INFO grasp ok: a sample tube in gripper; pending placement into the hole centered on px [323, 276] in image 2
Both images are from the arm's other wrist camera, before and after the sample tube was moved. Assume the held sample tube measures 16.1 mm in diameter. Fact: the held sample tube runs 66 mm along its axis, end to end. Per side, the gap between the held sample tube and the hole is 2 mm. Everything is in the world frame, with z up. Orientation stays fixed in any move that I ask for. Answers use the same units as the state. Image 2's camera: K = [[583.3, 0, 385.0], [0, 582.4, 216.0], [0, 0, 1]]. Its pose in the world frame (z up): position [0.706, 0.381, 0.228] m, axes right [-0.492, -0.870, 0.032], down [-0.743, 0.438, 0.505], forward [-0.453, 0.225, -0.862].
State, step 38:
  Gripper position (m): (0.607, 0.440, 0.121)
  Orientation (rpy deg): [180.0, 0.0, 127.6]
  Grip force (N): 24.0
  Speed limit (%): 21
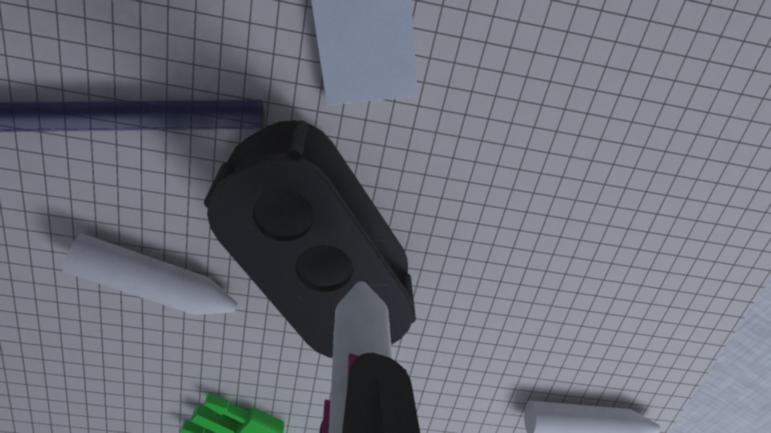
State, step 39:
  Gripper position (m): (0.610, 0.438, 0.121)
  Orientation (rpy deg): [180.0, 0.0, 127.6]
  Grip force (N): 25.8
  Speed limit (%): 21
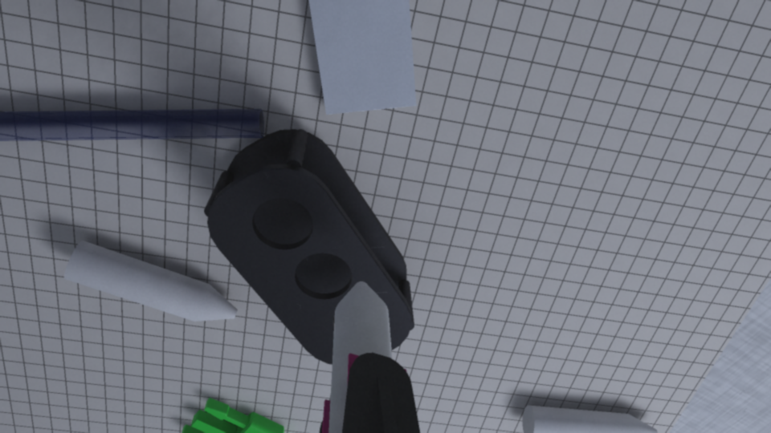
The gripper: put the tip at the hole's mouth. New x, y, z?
(0.610, 0.454, 0.104)
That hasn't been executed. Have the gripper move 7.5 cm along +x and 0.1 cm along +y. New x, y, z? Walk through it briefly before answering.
Now at (0.610, 0.438, 0.121)
Move by (0.075, 0.001, 0.000)
x: 0.610 + 0.075 = 0.685
y: 0.438 + 0.001 = 0.439
z: 0.121 + 0.000 = 0.121
=> (0.685, 0.439, 0.121)
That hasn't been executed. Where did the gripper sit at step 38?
(0.607, 0.440, 0.121)
